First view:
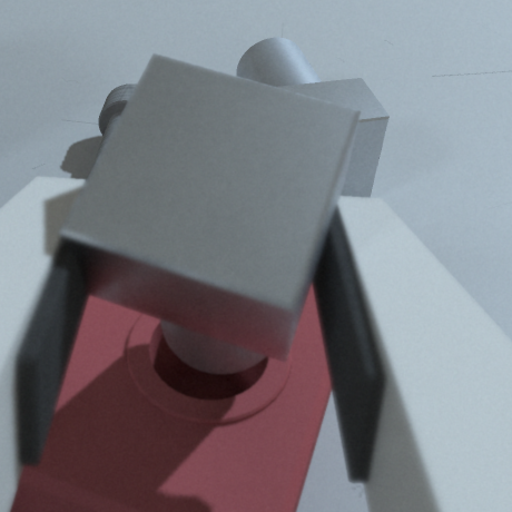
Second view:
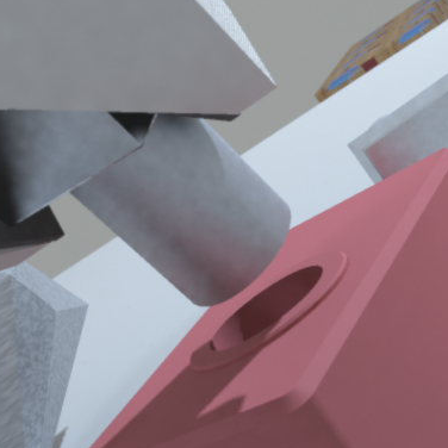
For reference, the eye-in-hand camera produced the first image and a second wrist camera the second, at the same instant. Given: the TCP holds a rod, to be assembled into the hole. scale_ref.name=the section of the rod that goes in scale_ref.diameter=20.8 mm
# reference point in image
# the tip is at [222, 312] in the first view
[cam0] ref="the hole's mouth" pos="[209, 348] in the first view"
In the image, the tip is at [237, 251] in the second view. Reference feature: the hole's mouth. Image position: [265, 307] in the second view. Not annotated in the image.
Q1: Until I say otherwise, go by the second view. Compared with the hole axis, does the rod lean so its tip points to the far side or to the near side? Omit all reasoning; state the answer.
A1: far side
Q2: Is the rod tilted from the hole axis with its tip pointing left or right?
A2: right
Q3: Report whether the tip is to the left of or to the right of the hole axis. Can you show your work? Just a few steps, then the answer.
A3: Tip at [237, 251], hole at [265, 307]
Gap along the axis ≈ 9.6 mm
Pushed straight in, it lands at [274, 301]
Its miss has a component of 9.9 px right
Scale that way ≈ 6.56 px/mm
Offset = 9.9 / 6.56 = 1.5 mm
Answer: right
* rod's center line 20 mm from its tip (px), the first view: [220, 262]
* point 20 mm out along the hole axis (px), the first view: [216, 269]
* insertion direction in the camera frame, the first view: [-0.07, 0.78, 0.62]
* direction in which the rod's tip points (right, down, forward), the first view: [0.00, 0.53, 0.85]
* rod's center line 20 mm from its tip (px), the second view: [147, 165]
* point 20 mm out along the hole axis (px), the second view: [189, 201]
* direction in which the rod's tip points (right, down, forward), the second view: [0.67, 0.66, 0.34]
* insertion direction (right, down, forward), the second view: [0.58, 0.81, 0.06]
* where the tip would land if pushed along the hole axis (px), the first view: [218, 348]
